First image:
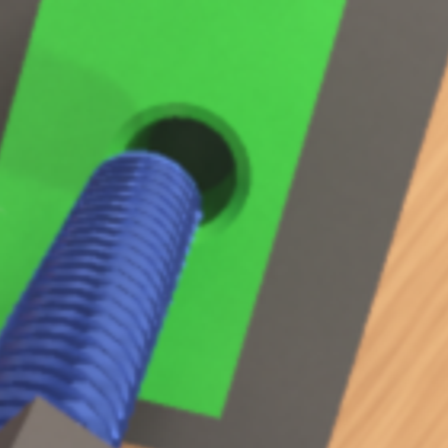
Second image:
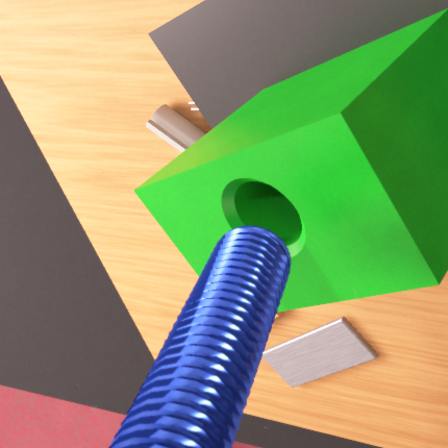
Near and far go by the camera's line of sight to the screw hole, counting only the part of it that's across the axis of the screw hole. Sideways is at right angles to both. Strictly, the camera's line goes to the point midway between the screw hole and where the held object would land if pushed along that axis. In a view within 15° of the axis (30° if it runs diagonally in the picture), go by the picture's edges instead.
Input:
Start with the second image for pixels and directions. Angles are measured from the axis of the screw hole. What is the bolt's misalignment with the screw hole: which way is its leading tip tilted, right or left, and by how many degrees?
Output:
Left, 10 degrees

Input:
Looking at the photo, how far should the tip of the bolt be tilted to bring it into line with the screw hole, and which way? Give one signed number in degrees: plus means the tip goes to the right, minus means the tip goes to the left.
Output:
10°

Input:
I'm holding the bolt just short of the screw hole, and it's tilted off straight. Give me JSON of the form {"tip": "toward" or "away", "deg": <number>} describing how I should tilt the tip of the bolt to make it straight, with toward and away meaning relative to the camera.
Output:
{"tip": "toward", "deg": 22}

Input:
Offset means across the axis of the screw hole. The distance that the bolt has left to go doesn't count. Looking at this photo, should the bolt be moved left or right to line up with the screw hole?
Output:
It should be moved left.

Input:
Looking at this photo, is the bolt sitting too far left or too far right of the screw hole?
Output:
It's sitting too far right.
